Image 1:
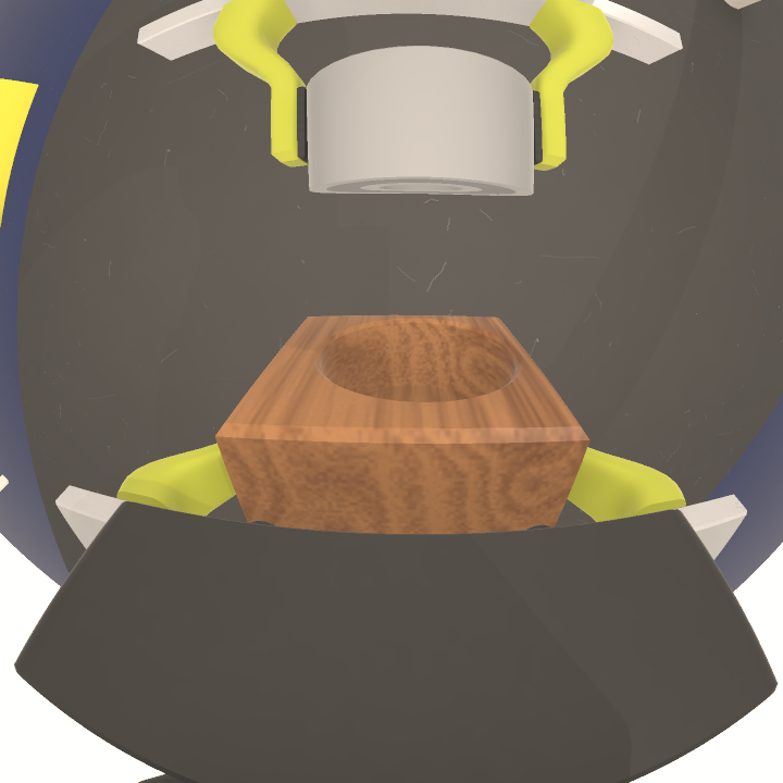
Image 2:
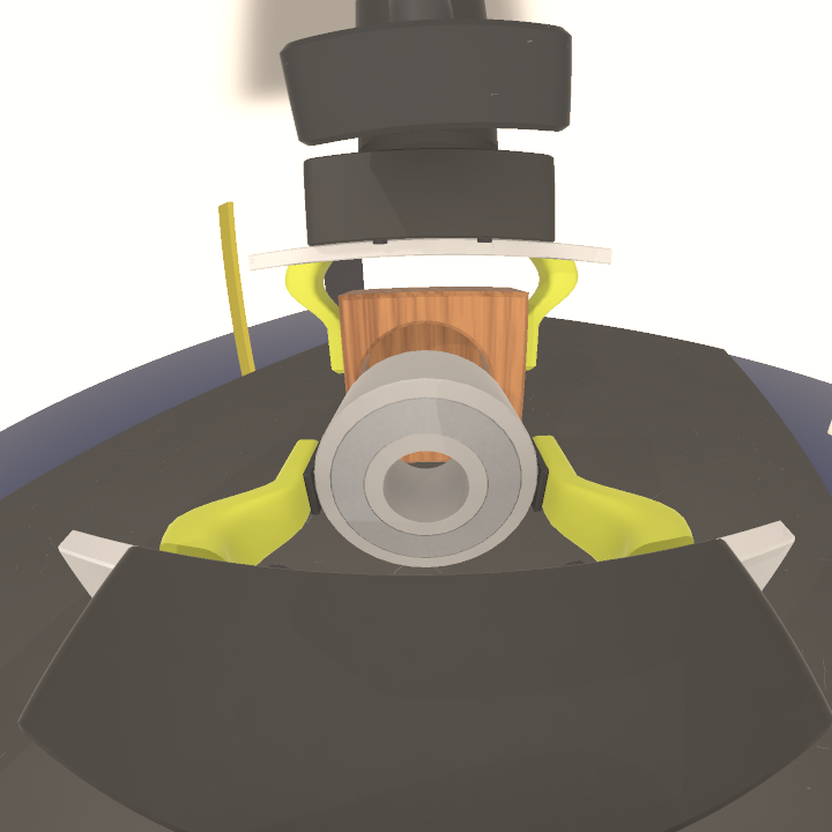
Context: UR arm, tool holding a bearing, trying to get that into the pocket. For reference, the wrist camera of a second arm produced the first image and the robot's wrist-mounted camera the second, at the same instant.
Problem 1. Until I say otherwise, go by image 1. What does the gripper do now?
It's lined up and straight, so guide it straight in.
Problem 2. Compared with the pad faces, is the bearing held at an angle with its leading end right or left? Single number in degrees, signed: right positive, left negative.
0
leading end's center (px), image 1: (421,187)
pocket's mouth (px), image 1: (418,348)
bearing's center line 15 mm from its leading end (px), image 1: (420,120)
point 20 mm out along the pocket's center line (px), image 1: (419,263)
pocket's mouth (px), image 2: (425,391)
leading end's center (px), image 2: (425,439)
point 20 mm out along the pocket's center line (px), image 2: (426,413)
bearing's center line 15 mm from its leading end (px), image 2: (425,470)
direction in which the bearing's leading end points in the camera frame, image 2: [0.04, -0.39, 0.92]
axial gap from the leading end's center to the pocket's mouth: 36.4 mm
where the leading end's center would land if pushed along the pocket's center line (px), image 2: (424,391)
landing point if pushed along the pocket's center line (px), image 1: (419,348)
